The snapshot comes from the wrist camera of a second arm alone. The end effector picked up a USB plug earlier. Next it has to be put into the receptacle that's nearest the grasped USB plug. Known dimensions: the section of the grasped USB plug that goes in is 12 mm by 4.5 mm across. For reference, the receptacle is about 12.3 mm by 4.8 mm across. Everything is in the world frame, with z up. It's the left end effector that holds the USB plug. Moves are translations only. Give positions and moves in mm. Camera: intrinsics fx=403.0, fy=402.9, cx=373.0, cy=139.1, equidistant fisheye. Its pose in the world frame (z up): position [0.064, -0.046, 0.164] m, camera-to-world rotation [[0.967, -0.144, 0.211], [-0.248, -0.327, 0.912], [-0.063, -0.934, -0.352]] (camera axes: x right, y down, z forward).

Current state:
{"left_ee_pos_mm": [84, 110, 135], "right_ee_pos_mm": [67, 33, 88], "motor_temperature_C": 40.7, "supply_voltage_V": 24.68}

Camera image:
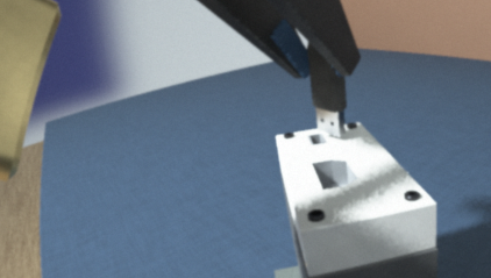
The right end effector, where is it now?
[67, 33, 88]
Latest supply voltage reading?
24.68 V
